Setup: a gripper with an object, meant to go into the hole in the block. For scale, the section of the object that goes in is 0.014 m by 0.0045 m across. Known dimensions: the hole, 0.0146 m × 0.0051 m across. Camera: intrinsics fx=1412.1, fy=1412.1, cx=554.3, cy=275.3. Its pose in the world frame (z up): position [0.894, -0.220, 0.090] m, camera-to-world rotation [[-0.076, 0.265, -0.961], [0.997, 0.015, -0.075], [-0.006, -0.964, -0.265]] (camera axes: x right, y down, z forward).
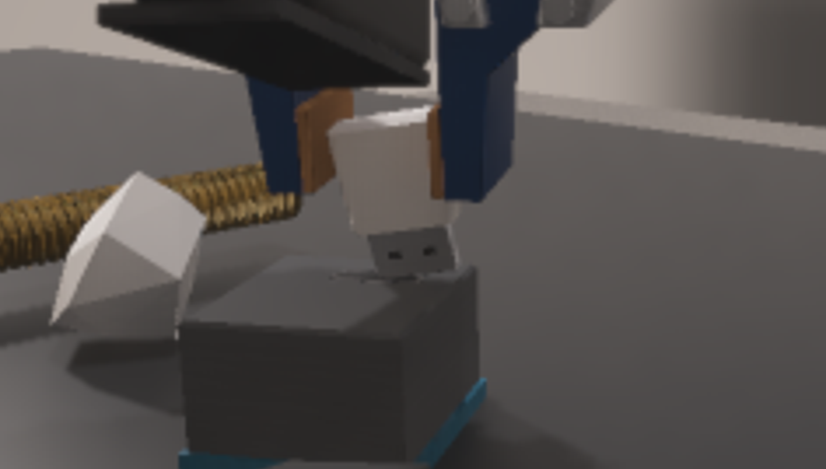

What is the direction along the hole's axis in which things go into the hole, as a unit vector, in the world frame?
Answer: [0.00, 0.00, -1.00]
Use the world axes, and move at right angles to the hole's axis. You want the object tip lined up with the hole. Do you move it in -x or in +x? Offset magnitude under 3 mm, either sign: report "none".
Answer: none
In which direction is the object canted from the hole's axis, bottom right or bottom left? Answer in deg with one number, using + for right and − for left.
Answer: 12.0
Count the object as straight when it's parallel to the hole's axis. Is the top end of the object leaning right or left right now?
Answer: Left
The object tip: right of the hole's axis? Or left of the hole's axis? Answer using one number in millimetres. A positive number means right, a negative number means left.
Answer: 7
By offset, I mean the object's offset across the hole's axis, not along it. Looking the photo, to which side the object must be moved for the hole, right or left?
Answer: Left
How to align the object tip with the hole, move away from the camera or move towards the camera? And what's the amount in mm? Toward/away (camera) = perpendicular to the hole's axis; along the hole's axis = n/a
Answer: Unclear from this view: somewhere between 3 mm towards and 7 mm away. A closer look or another angle would help.
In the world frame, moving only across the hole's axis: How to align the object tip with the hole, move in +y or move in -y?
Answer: -y
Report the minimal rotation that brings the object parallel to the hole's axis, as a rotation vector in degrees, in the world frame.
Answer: [-10, -10, 0]
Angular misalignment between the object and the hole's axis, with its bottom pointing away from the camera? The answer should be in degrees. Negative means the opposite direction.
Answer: 7.8
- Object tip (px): [421, 269]
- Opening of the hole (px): [378, 276]
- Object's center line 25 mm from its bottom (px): [385, 133]
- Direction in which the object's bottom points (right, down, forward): [0.20, 0.89, 0.41]
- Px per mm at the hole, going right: 5.9
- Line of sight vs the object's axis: 67.4°
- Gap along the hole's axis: 2 mm
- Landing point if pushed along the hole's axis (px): [421, 279]
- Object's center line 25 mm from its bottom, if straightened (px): [416, 124]
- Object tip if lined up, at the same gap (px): [377, 267]
